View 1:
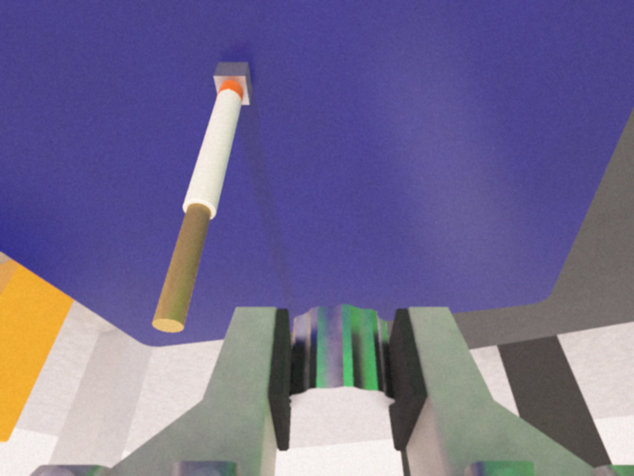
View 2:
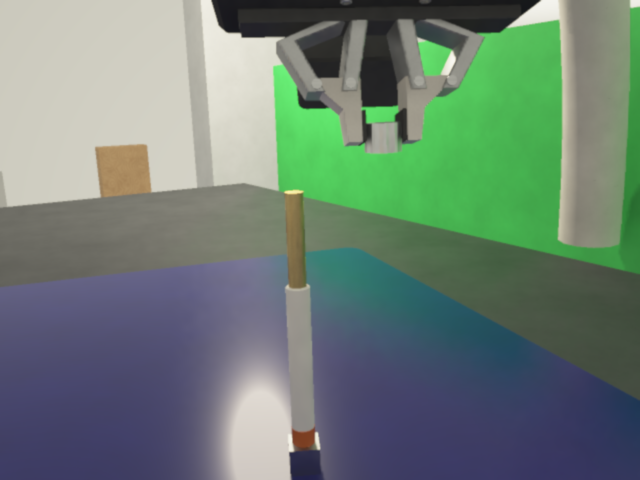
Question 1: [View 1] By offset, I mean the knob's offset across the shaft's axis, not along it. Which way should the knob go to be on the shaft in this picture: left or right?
left
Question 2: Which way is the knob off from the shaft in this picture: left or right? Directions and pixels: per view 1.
right
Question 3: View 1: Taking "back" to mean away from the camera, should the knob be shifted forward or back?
back
